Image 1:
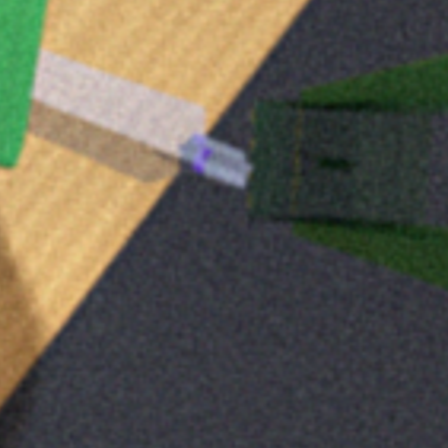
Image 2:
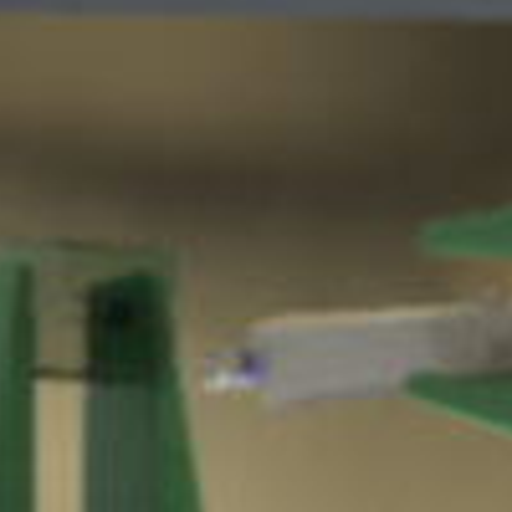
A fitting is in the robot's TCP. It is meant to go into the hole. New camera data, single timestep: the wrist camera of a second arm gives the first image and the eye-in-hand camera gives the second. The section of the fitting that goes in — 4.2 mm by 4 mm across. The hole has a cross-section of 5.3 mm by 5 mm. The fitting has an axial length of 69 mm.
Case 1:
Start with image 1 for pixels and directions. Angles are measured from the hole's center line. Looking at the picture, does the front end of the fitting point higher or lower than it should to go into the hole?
lower

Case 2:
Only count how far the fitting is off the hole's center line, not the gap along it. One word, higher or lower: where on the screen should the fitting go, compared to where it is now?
higher

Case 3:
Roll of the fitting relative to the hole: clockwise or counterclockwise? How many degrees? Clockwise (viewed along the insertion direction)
Unclear from this view: somewhere between 5 deg counterclockwise and 33 deg counterclockwise. I'd look again from closer, or from another side.

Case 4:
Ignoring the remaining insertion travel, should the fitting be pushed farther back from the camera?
Yes.

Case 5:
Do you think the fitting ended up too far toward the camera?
Yes

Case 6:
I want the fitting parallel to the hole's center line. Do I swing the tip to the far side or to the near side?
far side

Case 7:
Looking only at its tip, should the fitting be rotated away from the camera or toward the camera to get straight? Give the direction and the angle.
Away from the camera, 9°
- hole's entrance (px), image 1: [300, 162]
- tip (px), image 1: [239, 171]
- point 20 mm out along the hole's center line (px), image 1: [212, 157]
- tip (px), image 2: [204, 369]
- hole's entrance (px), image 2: [120, 315]
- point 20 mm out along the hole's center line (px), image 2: [211, 324]
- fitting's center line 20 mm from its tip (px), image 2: [349, 355]
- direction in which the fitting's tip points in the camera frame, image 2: [-0.73, 0.08, 0.68]
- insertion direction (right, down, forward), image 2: [-0.54, -0.08, 0.84]
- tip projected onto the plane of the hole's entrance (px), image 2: [107, 355]
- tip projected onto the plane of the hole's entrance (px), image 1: [331, 174]
